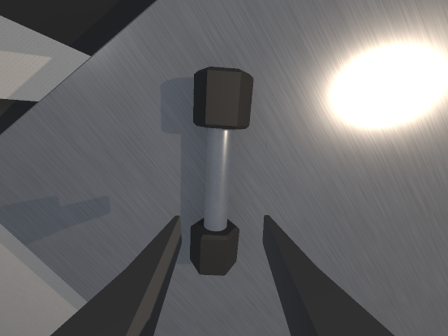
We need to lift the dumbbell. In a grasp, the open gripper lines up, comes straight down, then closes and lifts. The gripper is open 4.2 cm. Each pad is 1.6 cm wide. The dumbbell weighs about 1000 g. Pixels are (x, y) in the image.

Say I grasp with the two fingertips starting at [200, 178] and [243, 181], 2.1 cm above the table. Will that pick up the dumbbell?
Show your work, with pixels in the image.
Way in: clear.
The fingers overlap it by 1.3 cm from their tips.
Width at the pads: 2.3 cm
Once gripped, the pads press on it head-on.
Weight: about 1000 g
Center of mass: [218, 179], 0.1 cm horizontally from the middle of where it's gripped
The pads can hold that.
Answer: Yes
